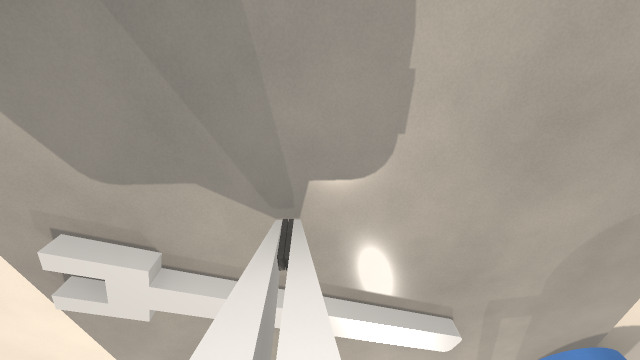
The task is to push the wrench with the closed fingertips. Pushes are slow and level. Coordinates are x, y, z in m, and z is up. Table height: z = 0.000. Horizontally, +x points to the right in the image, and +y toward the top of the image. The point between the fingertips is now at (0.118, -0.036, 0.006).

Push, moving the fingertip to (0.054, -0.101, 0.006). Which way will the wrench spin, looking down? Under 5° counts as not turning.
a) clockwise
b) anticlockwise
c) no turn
b

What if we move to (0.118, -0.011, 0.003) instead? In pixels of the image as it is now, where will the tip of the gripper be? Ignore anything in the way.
(285, 166)

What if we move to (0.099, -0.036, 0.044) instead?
(210, 321)
